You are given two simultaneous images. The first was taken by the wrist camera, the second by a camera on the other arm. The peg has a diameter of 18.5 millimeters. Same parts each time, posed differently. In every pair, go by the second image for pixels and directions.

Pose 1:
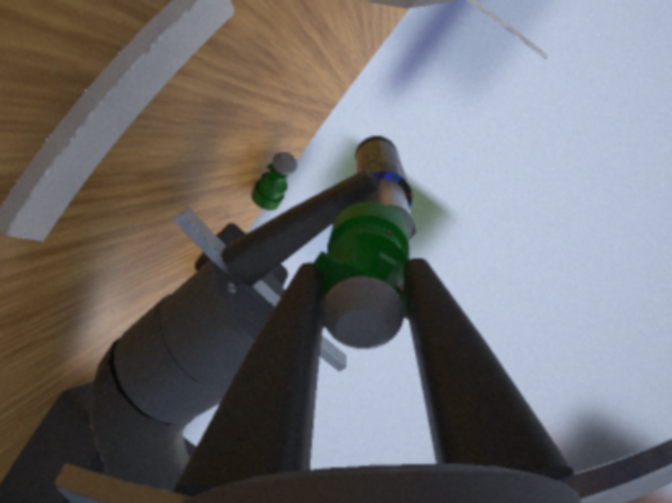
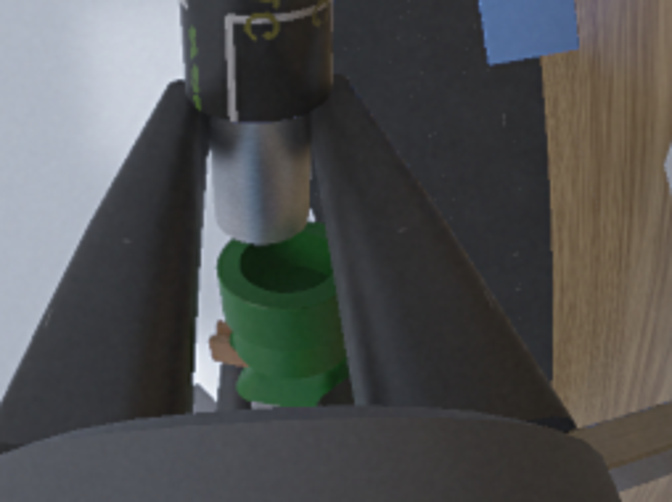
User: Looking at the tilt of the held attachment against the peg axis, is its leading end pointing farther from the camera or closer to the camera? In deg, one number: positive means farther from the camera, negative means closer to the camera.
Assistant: 3
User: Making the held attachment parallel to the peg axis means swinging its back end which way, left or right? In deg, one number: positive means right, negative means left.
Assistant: -3
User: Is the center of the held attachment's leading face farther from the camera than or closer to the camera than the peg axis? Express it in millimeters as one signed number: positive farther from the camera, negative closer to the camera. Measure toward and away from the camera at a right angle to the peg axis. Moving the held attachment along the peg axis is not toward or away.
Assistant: -6.0
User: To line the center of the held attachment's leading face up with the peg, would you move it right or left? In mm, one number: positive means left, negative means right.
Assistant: 4.9
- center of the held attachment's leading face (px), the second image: [288, 260]
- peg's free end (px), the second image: [262, 212]

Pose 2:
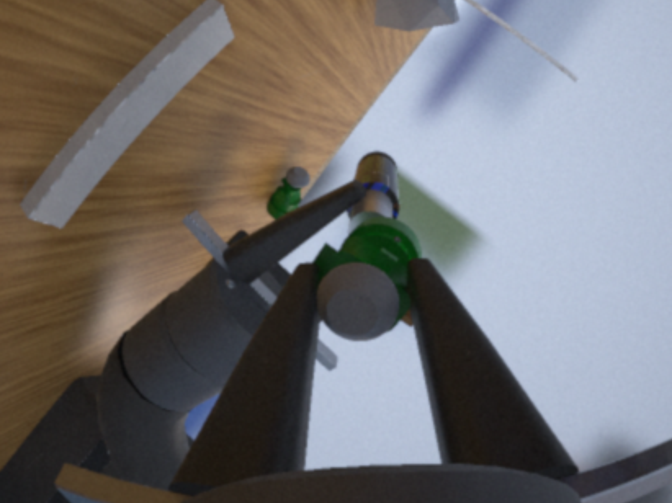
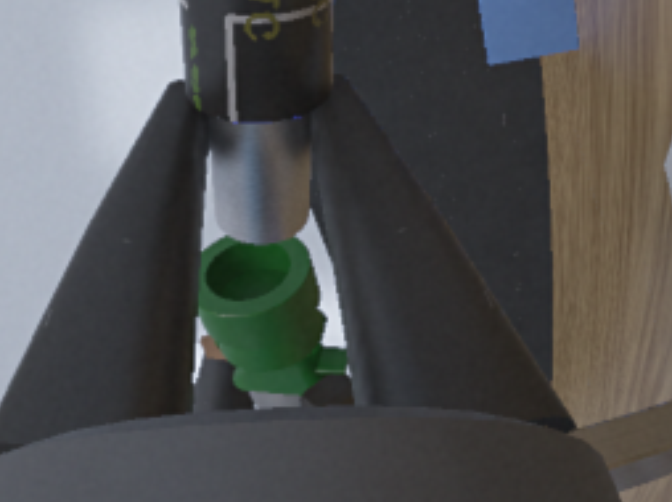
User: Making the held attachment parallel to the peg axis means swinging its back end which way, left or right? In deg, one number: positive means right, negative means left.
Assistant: -12
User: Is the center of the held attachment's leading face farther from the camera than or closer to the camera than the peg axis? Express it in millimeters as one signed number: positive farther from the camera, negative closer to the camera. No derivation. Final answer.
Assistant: 4.5
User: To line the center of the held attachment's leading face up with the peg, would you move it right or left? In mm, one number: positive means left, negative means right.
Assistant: -3.5
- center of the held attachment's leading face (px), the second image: [247, 269]
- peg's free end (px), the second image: [262, 212]

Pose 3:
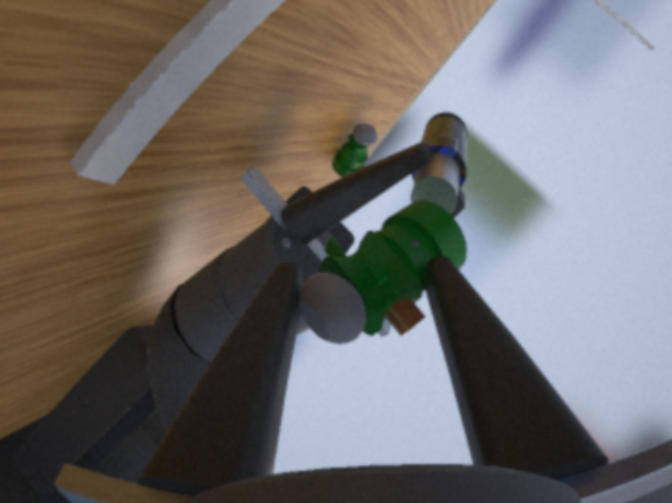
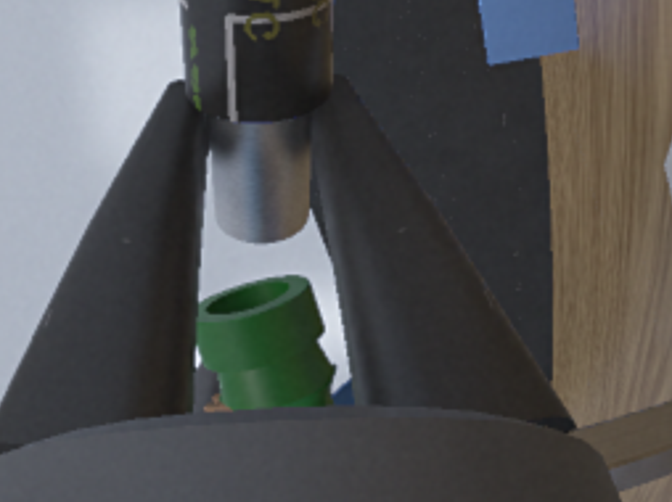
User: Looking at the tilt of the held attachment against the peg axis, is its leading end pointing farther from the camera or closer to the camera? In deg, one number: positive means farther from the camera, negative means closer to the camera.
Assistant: 31
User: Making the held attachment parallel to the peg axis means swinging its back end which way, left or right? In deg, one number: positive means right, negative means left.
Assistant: -15
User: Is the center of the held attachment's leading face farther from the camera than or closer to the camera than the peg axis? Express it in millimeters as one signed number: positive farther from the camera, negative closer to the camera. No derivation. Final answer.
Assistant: -0.3
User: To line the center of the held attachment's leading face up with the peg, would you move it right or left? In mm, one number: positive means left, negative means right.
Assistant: -3.8
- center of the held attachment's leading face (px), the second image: [247, 297]
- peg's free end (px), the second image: [262, 212]

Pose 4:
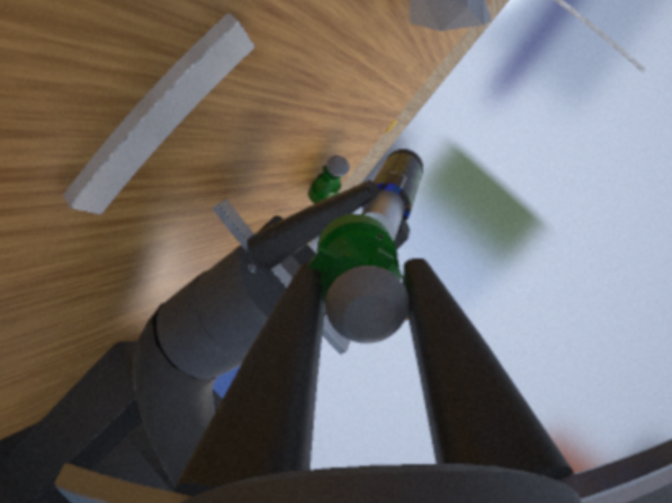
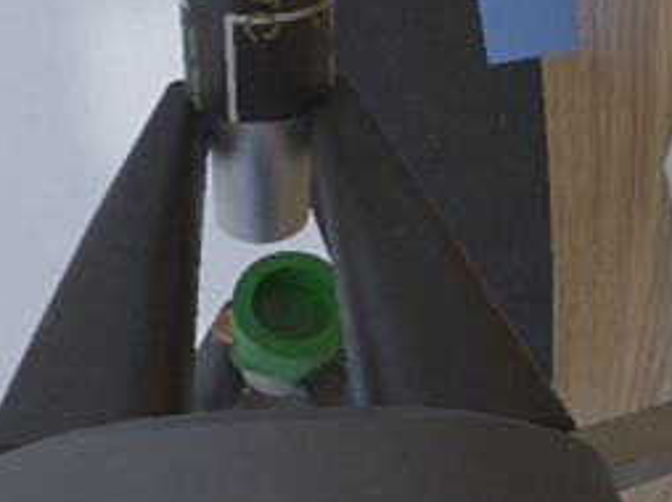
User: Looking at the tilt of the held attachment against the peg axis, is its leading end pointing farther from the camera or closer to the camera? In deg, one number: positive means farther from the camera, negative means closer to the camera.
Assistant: -20
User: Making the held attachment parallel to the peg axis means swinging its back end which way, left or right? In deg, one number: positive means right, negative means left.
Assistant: 5
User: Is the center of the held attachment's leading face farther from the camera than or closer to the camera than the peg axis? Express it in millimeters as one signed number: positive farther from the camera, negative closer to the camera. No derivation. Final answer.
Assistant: 4.3
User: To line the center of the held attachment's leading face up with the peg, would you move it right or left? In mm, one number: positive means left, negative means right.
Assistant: 6.3
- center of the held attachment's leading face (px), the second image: [293, 302]
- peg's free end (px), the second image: [262, 212]

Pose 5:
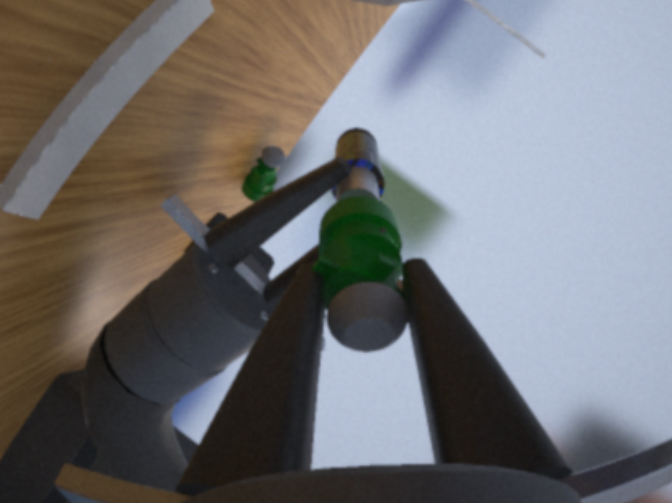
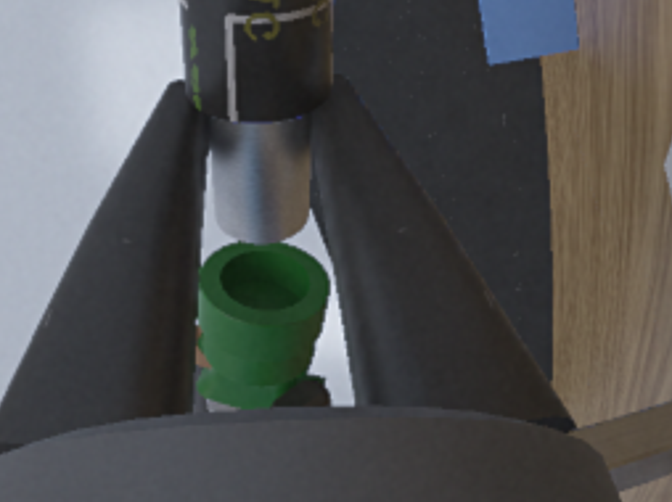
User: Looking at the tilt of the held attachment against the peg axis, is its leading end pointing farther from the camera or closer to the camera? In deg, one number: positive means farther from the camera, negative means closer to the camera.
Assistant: 2
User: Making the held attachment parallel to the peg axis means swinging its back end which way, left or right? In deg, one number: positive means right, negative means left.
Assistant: 6
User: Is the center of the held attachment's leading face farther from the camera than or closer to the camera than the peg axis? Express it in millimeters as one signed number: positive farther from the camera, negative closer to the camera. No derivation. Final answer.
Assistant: 0.1
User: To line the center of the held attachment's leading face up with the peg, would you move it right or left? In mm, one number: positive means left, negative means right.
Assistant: 0.2
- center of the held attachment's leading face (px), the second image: [265, 279]
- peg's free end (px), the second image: [262, 212]
